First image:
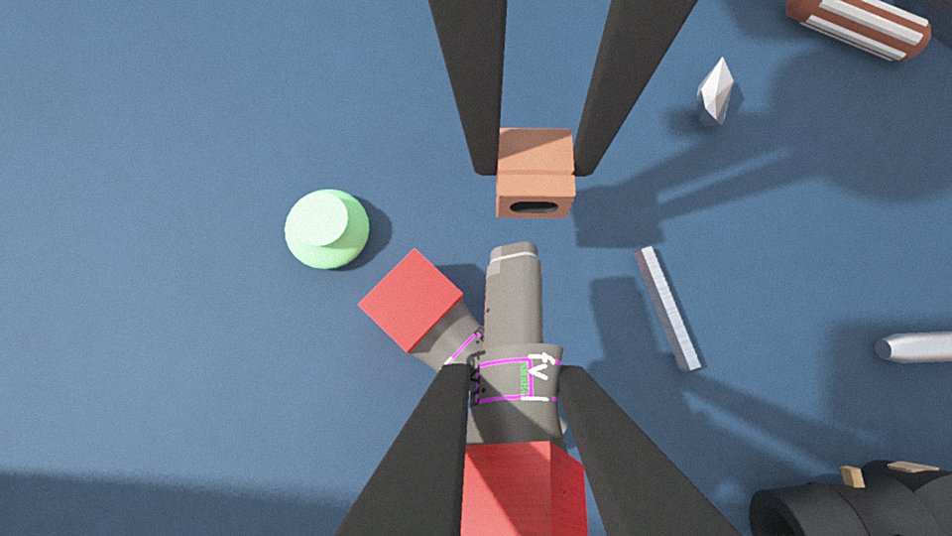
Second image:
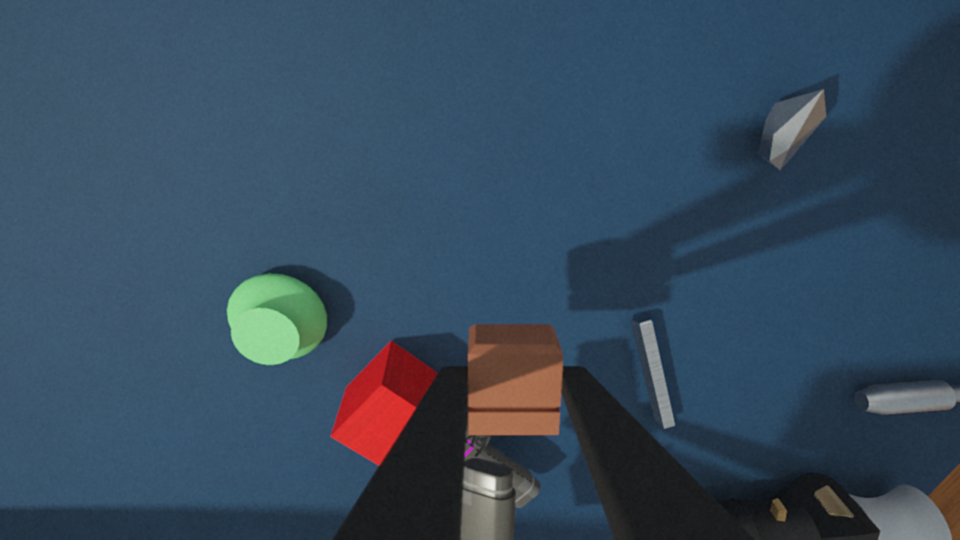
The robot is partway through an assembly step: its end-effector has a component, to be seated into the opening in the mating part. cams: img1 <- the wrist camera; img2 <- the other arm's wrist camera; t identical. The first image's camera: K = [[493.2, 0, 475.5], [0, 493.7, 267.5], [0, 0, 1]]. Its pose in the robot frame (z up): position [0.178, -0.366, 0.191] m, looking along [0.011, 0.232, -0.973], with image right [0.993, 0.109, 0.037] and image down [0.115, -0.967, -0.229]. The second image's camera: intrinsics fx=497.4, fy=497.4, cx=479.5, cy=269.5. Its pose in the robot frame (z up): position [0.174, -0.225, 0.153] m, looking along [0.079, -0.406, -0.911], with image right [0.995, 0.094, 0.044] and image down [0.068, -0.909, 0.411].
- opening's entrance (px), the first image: [534, 207]
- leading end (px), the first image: [513, 250]
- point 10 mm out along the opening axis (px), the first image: [534, 238]
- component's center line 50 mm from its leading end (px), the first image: [512, 427]
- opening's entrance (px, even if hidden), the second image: [511, 418]
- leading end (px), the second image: [487, 467]
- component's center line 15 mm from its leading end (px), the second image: [485, 519]
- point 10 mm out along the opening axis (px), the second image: [511, 450]
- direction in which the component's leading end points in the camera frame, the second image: [0.03, -0.99, -0.11]
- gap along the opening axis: 14.4 mm
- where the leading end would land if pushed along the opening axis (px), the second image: [487, 420]
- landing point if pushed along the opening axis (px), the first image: [513, 205]
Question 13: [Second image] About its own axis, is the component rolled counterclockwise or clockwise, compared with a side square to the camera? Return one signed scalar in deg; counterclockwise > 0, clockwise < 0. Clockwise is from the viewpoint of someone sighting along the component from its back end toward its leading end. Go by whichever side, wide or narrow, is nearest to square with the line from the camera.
24
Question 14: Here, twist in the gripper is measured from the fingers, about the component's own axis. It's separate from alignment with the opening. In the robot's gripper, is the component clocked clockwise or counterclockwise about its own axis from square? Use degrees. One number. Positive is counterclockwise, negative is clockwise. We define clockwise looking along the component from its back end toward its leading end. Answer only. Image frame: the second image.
26
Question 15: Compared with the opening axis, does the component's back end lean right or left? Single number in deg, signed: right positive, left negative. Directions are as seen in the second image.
-1
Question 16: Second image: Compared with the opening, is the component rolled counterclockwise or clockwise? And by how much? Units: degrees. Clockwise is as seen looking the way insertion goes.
counterclockwise, 26 degrees
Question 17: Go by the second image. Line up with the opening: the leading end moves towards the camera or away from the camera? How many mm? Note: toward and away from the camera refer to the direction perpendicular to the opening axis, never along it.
away, 1.4 mm
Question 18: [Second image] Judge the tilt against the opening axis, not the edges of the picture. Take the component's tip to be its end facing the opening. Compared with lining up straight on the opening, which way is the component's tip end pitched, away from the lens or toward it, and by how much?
Away from the lens, 12°
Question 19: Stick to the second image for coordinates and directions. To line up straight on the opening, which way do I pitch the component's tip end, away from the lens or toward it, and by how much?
Toward the lens, 12°
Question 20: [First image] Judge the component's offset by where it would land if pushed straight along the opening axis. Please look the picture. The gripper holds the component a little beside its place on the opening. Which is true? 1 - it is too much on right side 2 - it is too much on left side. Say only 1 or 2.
2
